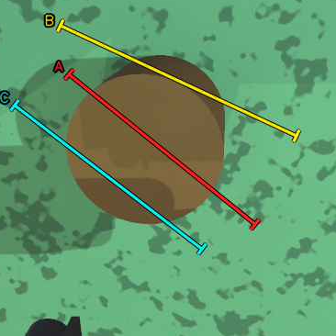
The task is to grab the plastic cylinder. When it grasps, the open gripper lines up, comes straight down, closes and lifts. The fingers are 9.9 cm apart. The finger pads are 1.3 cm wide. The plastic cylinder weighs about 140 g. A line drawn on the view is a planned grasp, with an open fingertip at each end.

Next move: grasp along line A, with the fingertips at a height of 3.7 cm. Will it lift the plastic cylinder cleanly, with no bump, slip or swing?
Yes.
